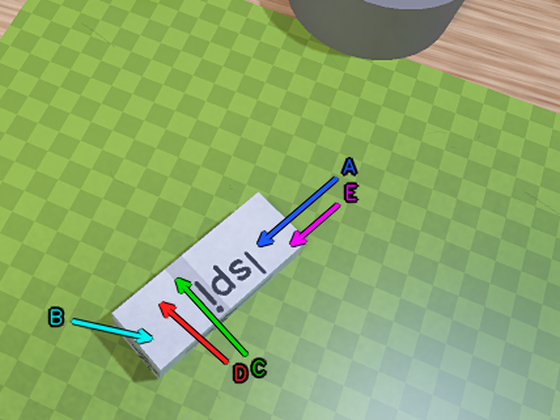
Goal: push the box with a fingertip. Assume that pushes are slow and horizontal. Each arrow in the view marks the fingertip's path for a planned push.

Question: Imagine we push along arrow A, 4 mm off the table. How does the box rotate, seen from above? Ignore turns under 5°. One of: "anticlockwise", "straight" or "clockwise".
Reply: straight
